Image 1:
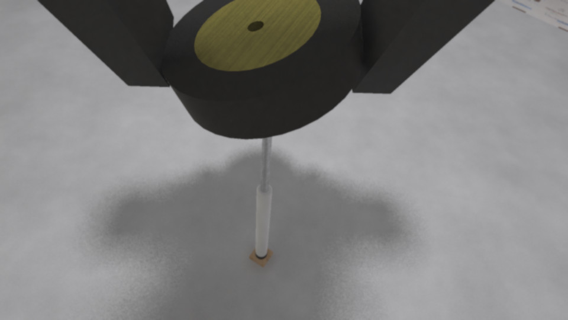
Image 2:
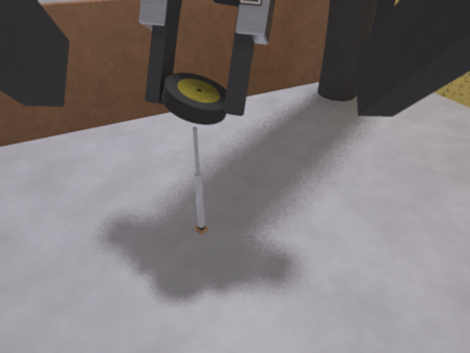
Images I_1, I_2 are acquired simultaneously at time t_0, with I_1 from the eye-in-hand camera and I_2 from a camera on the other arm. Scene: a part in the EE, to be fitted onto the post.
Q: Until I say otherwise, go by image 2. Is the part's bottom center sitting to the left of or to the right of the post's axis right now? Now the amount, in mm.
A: Right, 1.2 mm
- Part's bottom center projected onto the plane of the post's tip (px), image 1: (267, 115)
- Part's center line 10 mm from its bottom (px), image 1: (260, 41)
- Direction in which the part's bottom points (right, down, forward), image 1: [0.24, 0.57, 0.78]
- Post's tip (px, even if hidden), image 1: (268, 110)
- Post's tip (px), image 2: (194, 127)

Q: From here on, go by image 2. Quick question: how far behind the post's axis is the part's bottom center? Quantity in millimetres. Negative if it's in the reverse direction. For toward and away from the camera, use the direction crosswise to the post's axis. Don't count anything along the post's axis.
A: 2.5

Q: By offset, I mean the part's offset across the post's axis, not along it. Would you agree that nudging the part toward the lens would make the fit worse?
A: No

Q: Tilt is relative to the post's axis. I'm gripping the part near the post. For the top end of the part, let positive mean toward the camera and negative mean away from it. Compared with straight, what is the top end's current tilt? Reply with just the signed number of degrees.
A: 5.9

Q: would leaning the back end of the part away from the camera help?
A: yes
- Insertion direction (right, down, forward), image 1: [-0.07, 0.61, 0.79]
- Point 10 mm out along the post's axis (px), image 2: (194, 117)
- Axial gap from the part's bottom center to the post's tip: 20.2 mm
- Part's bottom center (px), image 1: (270, 68)
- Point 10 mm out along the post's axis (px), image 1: (269, 88)

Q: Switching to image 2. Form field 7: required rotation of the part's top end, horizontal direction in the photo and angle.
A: Left, 17.0°

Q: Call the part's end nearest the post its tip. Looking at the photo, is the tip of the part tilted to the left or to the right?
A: To the left.
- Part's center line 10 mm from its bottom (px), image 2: (197, 95)
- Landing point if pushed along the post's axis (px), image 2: (196, 126)
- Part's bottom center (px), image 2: (194, 105)
